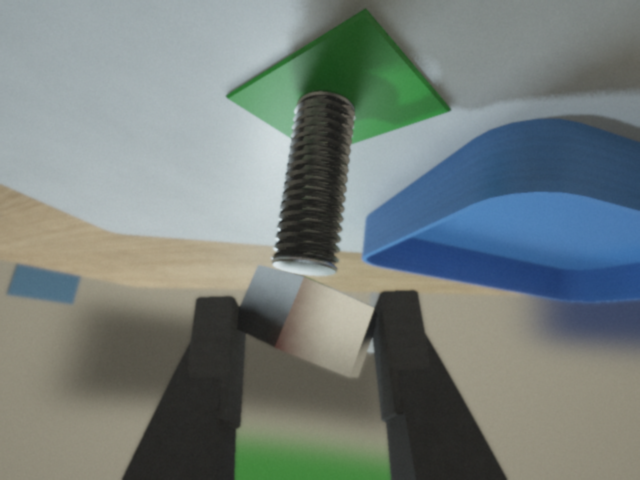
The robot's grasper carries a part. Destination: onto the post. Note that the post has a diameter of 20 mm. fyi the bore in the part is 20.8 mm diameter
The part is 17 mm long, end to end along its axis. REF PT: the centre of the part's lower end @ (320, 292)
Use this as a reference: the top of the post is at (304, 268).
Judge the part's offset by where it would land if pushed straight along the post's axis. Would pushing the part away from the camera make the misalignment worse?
No
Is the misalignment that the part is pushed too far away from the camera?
No
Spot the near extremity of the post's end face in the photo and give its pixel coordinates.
(304, 262)
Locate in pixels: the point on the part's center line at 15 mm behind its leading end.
(299, 345)
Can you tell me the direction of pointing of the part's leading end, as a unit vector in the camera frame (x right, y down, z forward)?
[0.37, -0.90, 0.24]
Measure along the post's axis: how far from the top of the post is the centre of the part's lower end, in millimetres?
7 mm
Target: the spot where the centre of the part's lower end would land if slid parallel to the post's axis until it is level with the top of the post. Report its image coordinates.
(323, 267)
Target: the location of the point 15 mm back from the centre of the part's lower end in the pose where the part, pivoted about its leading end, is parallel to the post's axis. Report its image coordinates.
(313, 349)
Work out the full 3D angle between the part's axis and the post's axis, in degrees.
15 deg
